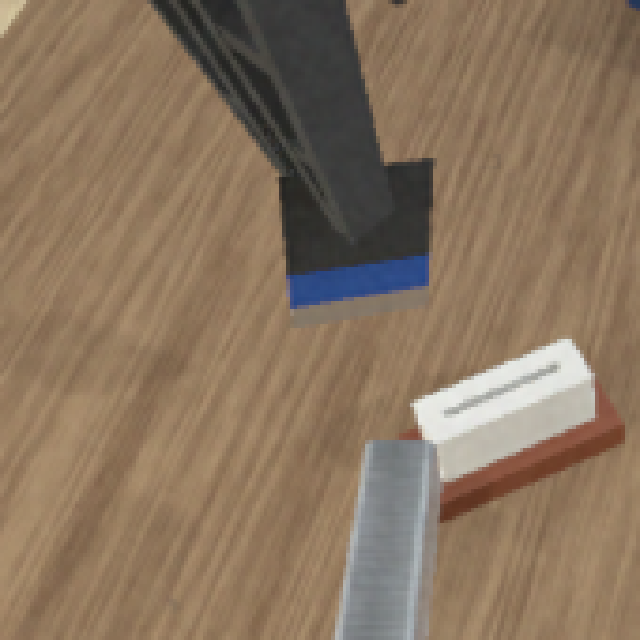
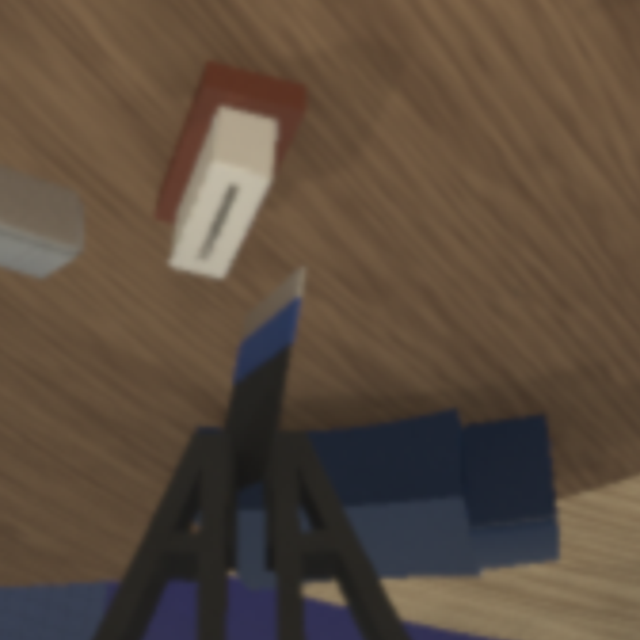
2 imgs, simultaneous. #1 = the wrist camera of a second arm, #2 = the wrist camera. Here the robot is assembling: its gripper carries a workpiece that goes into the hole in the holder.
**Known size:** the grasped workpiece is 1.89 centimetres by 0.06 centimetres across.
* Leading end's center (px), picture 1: [361, 315]
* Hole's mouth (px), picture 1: [502, 388]
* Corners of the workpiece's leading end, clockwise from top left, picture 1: [293, 325], [425, 302], [426, 306], [294, 328]
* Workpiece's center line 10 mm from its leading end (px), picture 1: [359, 264]
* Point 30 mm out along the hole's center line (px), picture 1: [476, 255]
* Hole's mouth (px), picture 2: [217, 225]
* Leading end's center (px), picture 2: [273, 293]
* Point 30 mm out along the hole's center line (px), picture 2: [196, 398]
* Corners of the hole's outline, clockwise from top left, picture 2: [230, 185], [240, 187], [206, 262], [197, 260]
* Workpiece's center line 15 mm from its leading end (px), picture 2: [253, 403]
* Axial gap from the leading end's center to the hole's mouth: 22 mm
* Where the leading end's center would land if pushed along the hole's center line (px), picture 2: [283, 165]
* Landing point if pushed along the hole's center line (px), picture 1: [392, 406]
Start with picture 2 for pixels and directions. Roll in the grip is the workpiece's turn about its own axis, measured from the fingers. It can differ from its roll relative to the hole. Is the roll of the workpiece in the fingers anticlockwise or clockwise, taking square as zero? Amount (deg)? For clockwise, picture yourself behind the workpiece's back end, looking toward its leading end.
Clockwise, 22°
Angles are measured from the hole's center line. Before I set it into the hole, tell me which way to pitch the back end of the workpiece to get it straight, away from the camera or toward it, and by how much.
Toward the camera by 10°
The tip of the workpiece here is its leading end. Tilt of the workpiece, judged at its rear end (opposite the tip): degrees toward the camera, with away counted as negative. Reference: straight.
-10°
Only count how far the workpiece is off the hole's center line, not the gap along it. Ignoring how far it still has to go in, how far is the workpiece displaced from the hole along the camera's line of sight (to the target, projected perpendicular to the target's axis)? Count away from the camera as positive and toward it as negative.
-15 mm
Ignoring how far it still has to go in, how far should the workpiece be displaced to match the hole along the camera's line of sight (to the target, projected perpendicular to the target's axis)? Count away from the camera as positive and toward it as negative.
+15 mm
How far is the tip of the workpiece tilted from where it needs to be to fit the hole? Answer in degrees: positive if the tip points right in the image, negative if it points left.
+5°
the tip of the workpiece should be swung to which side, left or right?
left
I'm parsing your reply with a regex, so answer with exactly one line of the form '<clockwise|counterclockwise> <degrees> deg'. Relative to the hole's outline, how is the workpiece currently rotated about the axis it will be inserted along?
clockwise 6 deg
